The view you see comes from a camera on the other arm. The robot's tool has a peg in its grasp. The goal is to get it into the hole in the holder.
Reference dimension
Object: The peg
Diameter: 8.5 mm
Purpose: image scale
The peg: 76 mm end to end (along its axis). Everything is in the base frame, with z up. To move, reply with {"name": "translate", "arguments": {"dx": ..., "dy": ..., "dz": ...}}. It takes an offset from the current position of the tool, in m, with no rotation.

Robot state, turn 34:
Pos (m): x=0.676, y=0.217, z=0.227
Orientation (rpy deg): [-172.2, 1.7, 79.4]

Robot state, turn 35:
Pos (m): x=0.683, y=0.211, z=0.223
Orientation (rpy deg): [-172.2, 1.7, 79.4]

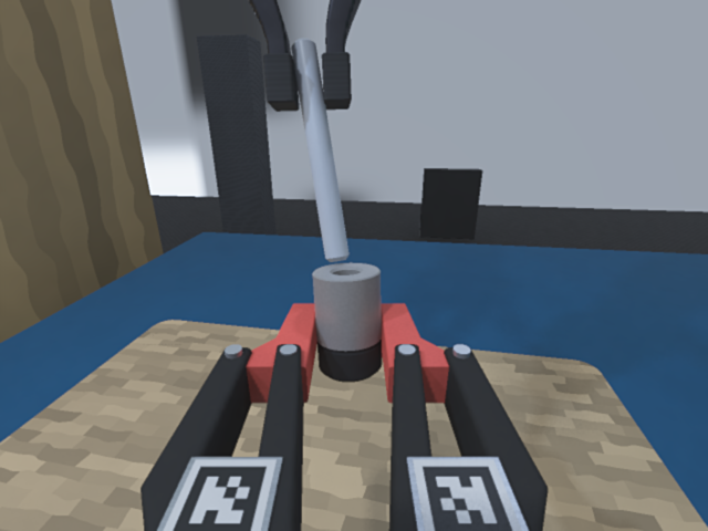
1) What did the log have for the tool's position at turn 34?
x=0.676, y=0.217, z=0.227
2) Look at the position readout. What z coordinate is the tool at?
0.223 m
